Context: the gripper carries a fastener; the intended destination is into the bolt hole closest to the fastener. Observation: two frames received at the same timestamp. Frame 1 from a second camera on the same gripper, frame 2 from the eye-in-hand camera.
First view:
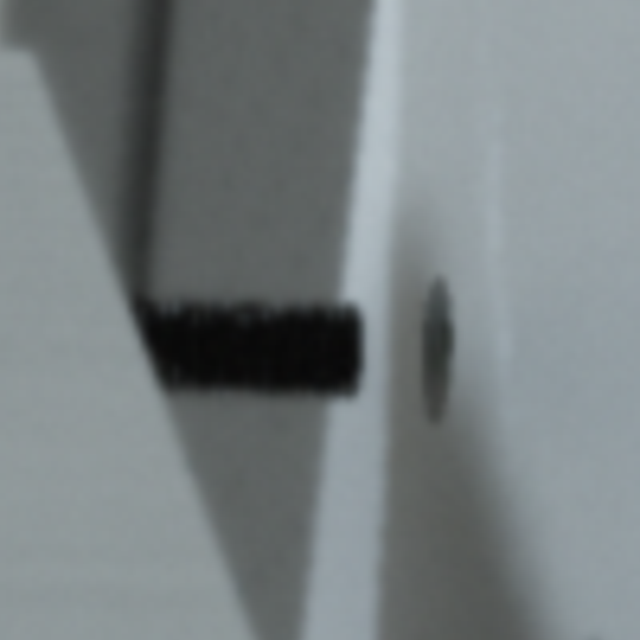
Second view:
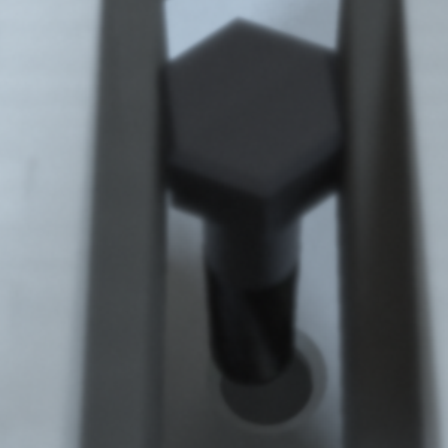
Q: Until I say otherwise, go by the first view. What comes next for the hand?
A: Shift the fastener 0.7 mm nearer to the camera. Then guide it straight in.
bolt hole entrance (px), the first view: [436, 349]
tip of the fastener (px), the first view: [356, 351]
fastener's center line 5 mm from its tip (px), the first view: [226, 347]
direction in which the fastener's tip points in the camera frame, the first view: [0.99, 0.04, 0.15]
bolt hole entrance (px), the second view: [266, 376]
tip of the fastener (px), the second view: [251, 348]
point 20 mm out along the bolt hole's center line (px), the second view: [276, 175]
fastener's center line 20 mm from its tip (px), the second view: [251, 130]
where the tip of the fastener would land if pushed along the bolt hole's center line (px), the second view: [251, 372]
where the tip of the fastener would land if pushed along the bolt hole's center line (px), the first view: [432, 354]
